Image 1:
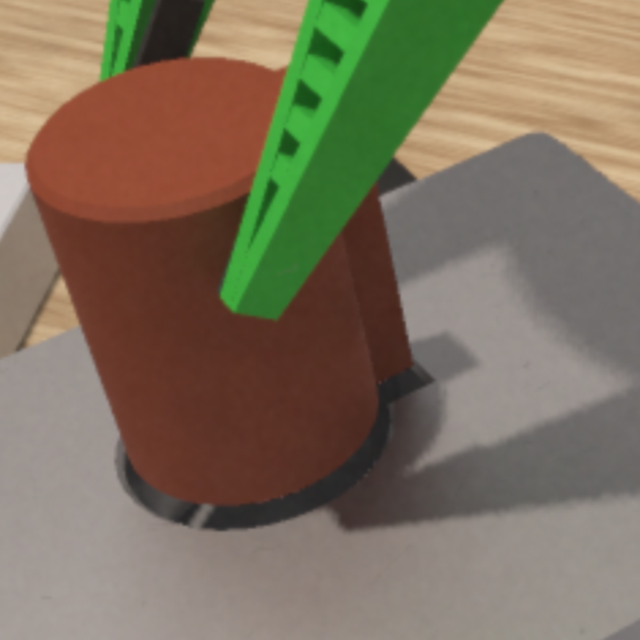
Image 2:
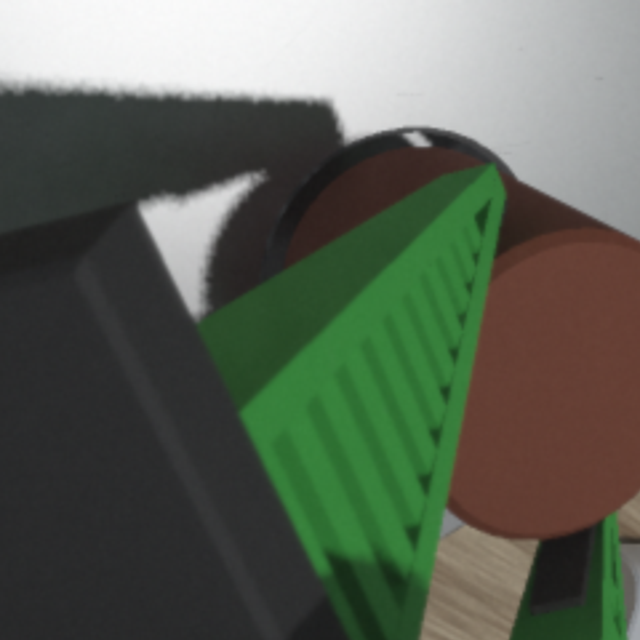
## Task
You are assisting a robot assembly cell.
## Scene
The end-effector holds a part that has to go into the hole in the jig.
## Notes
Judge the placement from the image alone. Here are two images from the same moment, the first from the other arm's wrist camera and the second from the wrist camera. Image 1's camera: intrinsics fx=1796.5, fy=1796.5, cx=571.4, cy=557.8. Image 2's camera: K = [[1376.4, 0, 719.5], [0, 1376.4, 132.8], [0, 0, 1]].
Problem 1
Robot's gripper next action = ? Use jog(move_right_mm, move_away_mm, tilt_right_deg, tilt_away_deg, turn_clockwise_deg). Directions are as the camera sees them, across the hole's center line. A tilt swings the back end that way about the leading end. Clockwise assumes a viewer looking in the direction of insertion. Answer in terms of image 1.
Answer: jog(-0.1, 0.0, 0, 0, 0)
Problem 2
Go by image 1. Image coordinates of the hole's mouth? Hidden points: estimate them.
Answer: (255, 431)
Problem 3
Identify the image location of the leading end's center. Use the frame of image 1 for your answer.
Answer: (254, 423)
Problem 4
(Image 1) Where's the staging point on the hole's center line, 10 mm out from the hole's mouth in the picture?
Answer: (237, 370)
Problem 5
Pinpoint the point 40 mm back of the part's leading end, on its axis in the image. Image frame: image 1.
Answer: (175, 154)
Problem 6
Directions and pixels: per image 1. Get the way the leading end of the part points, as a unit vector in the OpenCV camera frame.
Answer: [0.10, 0.70, 0.71]
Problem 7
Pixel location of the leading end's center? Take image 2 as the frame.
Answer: (409, 271)
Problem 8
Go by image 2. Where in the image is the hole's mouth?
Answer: (407, 268)
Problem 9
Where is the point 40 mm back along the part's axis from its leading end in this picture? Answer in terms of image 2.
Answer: (555, 378)
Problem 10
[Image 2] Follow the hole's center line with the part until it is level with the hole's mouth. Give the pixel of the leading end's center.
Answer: (406, 268)
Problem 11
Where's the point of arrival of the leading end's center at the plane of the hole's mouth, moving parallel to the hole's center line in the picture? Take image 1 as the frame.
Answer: (256, 431)
